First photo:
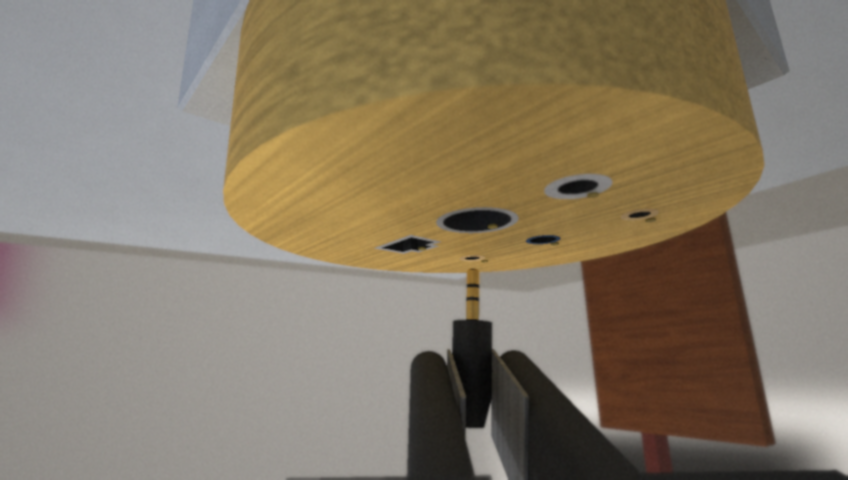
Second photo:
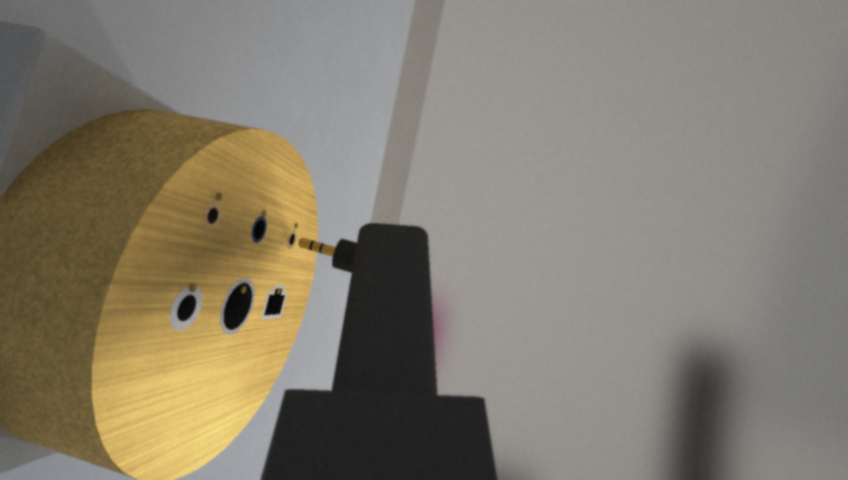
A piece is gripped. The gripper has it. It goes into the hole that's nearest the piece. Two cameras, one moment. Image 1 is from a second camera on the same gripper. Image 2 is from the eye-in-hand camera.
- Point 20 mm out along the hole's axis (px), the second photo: (346, 252)
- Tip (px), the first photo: (473, 269)
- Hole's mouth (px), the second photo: (292, 239)
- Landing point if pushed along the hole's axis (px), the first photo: (472, 257)
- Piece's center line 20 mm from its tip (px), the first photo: (472, 345)

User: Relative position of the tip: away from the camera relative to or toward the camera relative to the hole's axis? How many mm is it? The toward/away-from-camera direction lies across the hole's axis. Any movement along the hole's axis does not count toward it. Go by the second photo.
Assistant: 0.4 mm toward
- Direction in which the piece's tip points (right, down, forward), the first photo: [0.05, -0.96, 0.28]

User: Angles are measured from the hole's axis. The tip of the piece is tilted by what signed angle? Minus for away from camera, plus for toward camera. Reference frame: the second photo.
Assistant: +2°

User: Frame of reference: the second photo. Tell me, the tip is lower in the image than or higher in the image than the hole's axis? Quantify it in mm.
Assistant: 0.3 mm lower
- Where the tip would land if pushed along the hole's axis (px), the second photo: (291, 240)
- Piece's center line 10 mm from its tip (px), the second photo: (327, 249)
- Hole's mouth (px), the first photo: (472, 258)
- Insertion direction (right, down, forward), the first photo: [-0.02, -0.96, 0.27]
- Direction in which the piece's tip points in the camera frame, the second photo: [-0.96, -0.27, 0.12]

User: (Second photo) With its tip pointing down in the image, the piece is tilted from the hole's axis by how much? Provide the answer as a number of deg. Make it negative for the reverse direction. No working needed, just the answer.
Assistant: -3
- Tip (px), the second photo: (300, 242)

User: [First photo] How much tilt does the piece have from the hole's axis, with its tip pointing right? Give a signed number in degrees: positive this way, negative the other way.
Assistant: 4

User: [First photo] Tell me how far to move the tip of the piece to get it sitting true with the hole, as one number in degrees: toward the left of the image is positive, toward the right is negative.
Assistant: 4°
